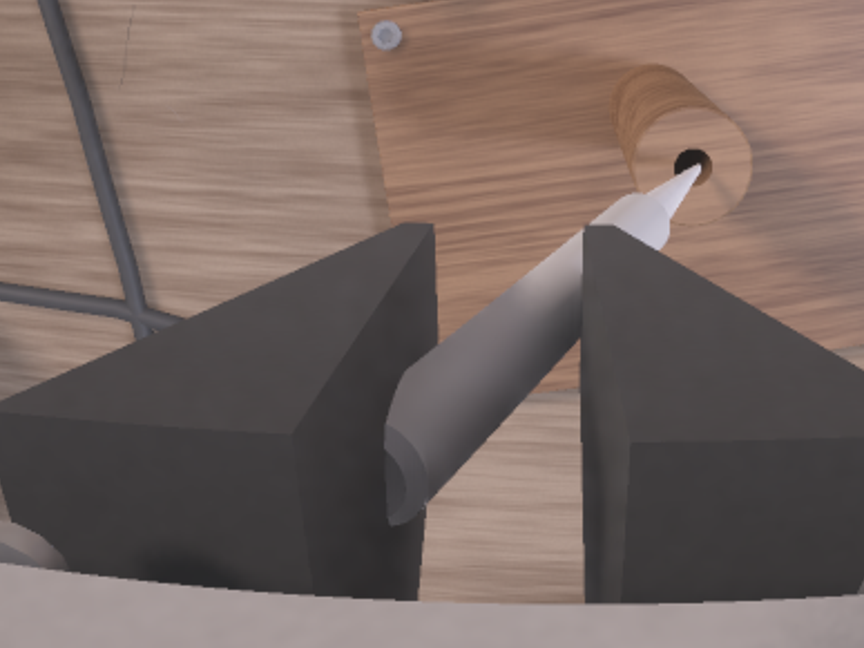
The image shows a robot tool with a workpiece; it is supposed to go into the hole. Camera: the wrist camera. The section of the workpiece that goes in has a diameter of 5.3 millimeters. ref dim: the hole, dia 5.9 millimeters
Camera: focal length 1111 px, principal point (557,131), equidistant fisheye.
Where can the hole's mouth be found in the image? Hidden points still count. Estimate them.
(693,167)

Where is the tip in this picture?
(697,168)

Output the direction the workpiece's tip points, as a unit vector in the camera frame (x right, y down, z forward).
[0.31, -0.15, 0.94]

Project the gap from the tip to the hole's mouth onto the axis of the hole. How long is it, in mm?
Hard to tell when looking along the axis: probably 0 to 13 mm. A look from the side would help.

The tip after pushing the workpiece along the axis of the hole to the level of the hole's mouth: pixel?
(695,164)

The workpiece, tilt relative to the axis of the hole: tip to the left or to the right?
Right

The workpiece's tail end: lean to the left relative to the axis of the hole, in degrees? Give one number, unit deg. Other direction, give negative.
19
